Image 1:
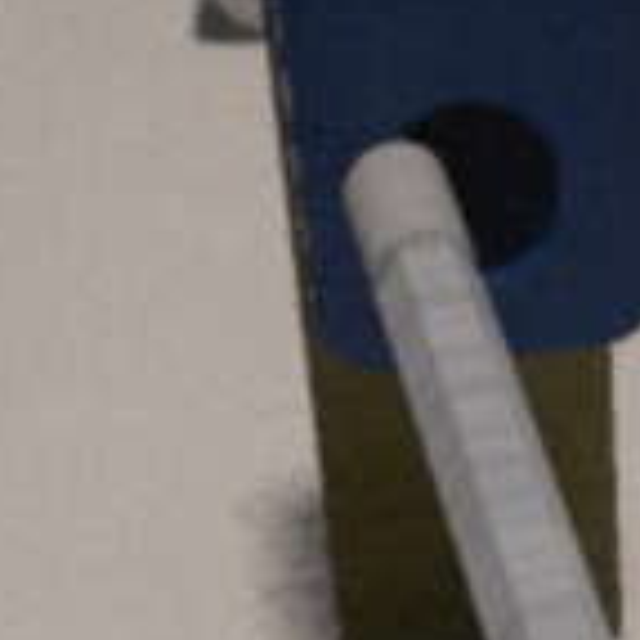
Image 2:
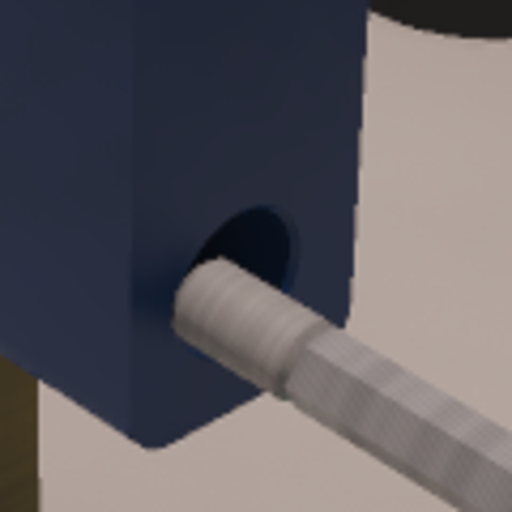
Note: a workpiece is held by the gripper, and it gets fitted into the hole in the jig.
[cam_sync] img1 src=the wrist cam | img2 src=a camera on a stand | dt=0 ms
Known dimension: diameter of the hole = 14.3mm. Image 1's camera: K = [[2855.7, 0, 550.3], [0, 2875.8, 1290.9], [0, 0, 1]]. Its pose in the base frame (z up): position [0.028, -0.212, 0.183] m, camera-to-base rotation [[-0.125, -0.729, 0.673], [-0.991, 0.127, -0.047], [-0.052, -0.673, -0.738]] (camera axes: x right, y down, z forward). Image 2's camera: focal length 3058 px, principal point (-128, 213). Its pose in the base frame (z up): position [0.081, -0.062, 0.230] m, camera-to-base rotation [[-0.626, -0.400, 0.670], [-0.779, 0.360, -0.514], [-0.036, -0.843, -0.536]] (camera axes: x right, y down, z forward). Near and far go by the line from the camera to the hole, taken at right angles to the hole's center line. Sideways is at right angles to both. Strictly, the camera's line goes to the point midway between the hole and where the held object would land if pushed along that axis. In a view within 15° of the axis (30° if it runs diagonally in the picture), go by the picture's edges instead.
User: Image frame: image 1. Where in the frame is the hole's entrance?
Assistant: (472, 195)

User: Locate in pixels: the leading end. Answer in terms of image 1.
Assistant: (392, 183)

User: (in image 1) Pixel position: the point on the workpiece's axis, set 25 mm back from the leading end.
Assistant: (458, 375)

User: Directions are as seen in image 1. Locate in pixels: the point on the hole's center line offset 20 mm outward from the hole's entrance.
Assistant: (501, 323)

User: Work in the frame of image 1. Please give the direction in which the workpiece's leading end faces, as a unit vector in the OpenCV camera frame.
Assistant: [-0.22, -0.78, 0.58]

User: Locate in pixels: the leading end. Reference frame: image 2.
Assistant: (195, 293)

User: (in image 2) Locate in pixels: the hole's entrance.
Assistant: (239, 283)

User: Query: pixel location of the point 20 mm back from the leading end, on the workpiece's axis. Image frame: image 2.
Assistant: (372, 402)

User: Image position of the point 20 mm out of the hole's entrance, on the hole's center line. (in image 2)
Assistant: (403, 380)

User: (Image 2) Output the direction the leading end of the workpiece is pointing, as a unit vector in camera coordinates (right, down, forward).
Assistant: [-0.70, -0.45, 0.56]

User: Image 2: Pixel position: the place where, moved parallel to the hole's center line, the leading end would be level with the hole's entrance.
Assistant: (190, 291)

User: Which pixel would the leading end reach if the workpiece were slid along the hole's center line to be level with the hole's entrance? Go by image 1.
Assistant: (392, 180)

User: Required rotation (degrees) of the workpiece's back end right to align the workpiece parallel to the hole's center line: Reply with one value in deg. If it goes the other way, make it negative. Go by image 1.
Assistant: -5

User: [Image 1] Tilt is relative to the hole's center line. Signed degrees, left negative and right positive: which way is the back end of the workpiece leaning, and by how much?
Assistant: +5°

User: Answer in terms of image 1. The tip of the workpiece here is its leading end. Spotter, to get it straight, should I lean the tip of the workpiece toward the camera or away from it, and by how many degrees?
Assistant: Away from the camera, 7°

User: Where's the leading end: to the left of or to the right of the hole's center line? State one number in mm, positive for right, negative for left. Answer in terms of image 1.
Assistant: -6

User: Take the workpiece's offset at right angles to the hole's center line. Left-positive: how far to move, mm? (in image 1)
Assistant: -6 mm

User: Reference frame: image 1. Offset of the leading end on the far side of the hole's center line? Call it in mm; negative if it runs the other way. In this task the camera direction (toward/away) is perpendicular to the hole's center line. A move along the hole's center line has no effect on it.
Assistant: -3

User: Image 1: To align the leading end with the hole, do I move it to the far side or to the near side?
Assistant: far side
